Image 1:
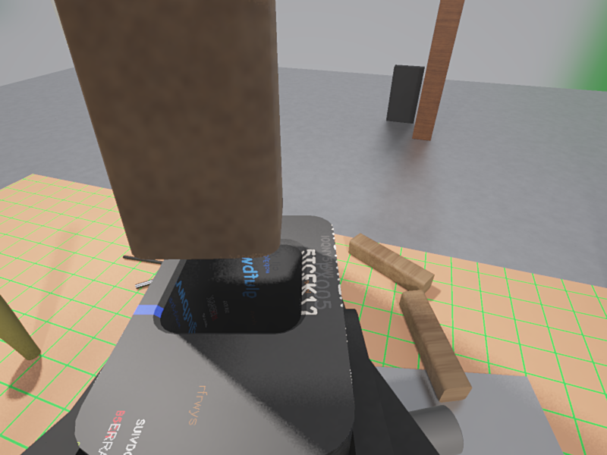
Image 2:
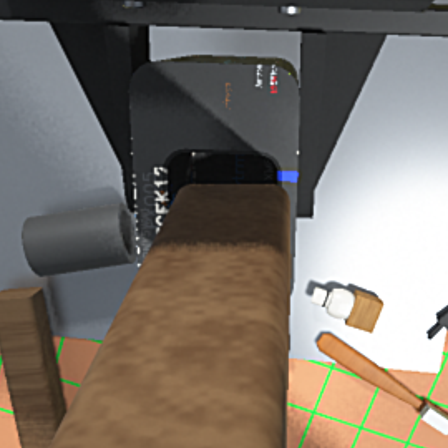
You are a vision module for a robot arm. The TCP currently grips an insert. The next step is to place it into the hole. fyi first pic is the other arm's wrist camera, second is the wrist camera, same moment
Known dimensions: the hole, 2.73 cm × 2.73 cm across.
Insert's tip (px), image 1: (217, 223)
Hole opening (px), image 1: (238, 278)
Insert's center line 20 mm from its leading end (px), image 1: (202, 122)
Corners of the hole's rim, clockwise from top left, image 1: (193, 241), (302, 241), (301, 329), (150, 329)
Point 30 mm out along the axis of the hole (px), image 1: (216, 141)
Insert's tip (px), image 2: (234, 239)
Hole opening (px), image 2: (222, 210)
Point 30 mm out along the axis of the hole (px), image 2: (209, 241)
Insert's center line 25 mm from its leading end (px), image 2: (225, 281)
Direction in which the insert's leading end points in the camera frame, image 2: [0.00, -0.47, 0.88]
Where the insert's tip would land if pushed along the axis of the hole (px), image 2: (237, 227)
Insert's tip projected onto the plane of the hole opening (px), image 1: (224, 265)

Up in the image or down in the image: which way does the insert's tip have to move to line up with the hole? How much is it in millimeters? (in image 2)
Up, 4.4 mm

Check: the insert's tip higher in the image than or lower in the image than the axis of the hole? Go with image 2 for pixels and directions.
Lower

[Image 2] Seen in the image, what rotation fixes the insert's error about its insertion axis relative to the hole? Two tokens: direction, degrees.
clockwise 2

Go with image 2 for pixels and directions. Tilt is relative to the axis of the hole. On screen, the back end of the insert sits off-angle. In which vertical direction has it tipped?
Down

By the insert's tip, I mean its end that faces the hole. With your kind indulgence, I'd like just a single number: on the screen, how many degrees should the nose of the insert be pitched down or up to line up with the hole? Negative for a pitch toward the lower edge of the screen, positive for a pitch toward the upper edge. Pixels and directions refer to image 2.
-5°

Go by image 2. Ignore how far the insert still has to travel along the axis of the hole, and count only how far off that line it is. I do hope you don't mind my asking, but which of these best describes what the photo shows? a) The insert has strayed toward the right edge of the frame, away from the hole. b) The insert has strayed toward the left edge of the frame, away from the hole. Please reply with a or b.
a
